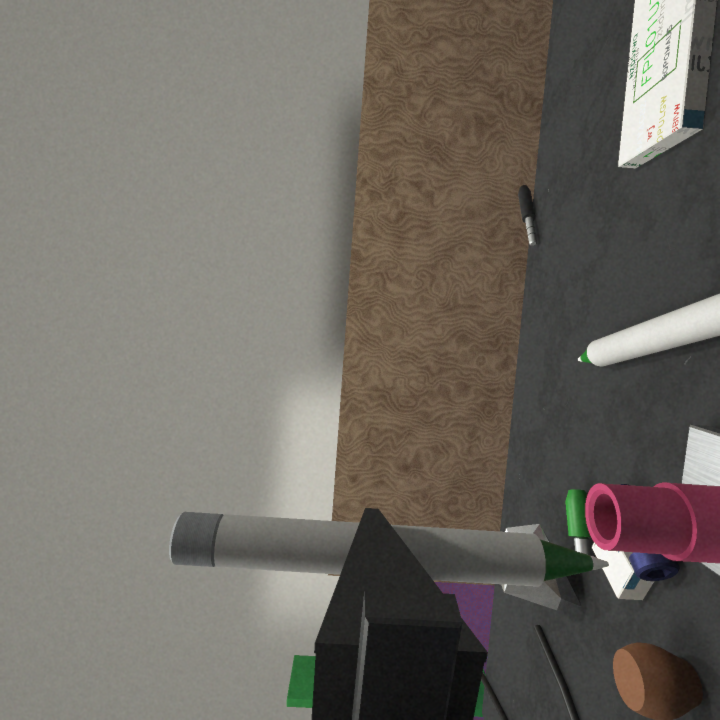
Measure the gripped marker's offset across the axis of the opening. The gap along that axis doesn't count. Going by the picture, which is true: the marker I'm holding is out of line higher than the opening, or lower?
lower

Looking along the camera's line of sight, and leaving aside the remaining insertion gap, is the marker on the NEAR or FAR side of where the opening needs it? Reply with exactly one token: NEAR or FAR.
NEAR

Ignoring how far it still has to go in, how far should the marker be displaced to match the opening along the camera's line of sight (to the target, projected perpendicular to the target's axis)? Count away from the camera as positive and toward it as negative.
+16 mm
